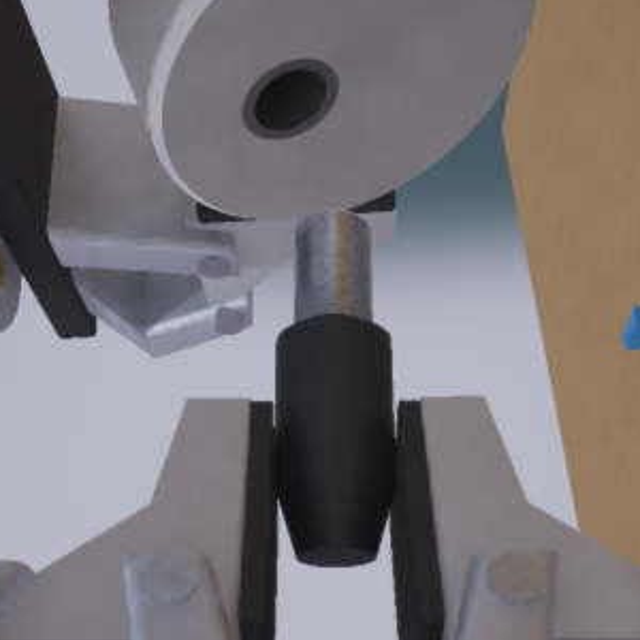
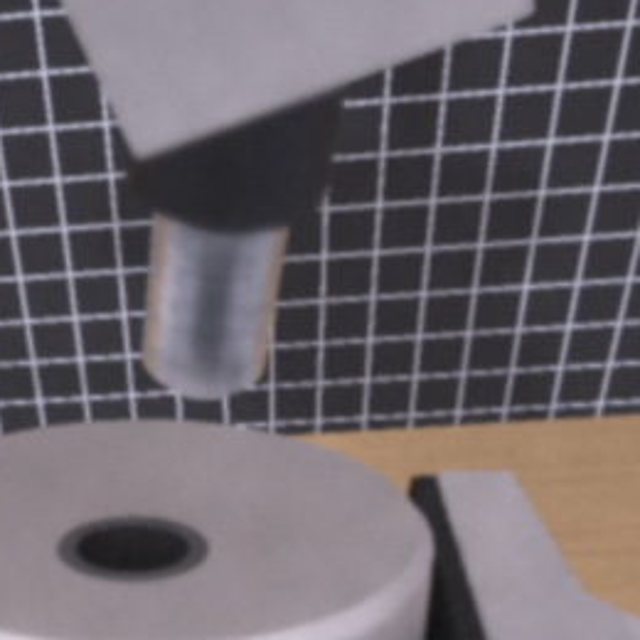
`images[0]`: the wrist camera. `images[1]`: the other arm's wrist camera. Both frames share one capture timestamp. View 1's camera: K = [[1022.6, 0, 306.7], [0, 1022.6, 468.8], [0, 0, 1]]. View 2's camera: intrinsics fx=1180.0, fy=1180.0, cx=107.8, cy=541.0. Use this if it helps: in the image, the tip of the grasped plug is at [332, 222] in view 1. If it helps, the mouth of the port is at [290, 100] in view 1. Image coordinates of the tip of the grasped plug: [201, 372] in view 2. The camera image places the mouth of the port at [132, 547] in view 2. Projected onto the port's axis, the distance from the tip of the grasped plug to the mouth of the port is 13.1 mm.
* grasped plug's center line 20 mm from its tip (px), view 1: [334, 398]
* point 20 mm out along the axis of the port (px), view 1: [360, 246]
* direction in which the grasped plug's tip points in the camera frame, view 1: [0.00, -0.94, 0.33]
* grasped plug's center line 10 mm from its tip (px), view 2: [218, 240]
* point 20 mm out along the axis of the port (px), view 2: [131, 267]
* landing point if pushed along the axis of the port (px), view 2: [197, 550]
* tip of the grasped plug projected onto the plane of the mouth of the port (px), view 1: [289, 132]
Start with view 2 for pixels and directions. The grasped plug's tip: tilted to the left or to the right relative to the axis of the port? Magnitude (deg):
4° left
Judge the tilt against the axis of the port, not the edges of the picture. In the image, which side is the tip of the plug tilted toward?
Left
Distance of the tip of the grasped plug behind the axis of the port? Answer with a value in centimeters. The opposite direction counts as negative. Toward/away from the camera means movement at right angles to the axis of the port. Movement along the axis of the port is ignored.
0.0
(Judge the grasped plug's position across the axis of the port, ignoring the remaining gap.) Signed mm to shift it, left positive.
5 mm
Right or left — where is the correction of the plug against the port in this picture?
Left
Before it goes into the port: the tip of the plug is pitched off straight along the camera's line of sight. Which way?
Away from the lens
